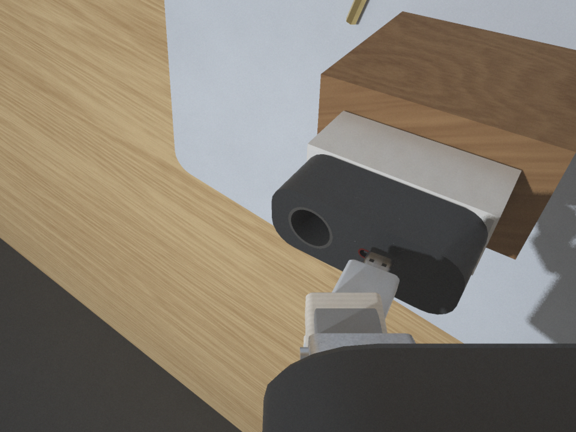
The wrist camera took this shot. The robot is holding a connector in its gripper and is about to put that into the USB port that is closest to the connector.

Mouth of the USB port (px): [372, 257]
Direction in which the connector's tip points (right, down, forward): [0.45, -0.63, 0.63]
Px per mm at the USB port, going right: 3.4
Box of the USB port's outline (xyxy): [359, 249, 386, 265]
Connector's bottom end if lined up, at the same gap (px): [369, 262]
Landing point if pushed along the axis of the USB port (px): [384, 252]
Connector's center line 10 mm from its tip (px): [369, 282]
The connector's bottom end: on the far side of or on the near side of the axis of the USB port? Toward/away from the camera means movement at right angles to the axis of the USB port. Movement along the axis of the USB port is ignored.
Near side
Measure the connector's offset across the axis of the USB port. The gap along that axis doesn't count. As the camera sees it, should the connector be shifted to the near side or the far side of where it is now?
the far side
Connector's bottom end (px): [381, 257]
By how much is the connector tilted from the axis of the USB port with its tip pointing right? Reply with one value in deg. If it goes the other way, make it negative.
-6
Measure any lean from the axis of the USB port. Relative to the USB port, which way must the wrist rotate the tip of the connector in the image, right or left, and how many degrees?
Right, 6 degrees
